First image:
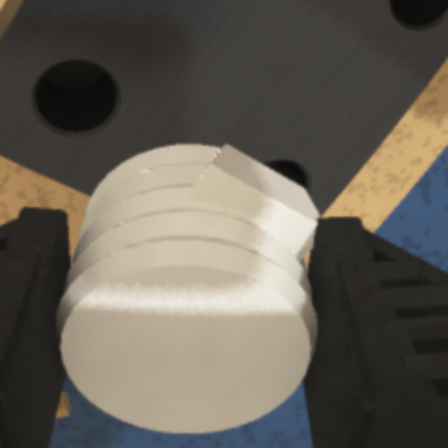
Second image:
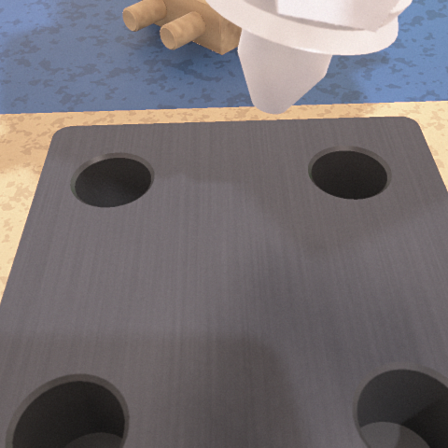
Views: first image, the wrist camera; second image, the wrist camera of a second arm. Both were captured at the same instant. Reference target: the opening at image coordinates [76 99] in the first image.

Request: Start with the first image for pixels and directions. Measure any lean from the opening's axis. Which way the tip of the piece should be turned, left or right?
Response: It should be turned to the left.

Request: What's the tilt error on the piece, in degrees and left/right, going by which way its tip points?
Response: 10° right

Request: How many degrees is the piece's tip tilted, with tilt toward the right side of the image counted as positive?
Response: 10°

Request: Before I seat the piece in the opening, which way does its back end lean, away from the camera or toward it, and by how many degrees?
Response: Toward the camera, by 8 degrees.

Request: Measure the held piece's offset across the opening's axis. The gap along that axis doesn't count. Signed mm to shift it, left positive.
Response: 16.6 mm

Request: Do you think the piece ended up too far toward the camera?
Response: No

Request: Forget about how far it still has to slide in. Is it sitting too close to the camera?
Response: No

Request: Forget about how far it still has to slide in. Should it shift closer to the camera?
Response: Yes
